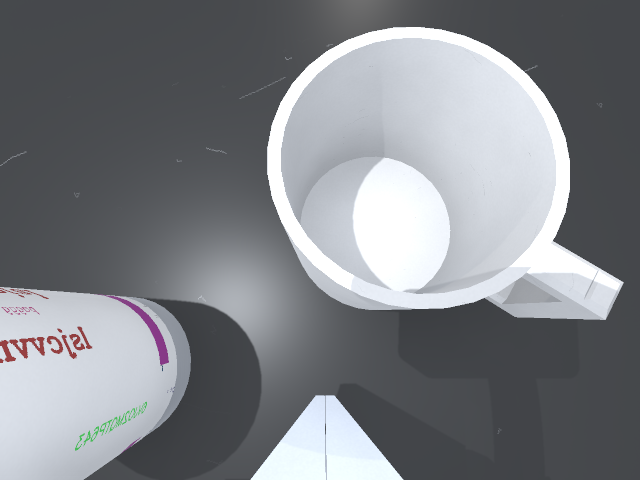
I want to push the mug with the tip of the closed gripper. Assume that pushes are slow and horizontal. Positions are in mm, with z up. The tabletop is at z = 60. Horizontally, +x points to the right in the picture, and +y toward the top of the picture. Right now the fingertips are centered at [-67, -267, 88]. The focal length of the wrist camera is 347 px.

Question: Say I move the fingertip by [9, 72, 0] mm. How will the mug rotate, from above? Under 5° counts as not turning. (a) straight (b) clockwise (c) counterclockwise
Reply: b

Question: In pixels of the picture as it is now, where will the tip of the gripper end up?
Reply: [346, 209]

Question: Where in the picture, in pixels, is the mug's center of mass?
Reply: [399, 216]

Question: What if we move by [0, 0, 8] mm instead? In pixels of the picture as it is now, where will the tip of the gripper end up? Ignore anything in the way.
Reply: [325, 409]

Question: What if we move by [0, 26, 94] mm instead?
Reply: [327, 370]

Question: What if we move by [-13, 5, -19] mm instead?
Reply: [294, 378]

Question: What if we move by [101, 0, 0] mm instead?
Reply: [609, 403]
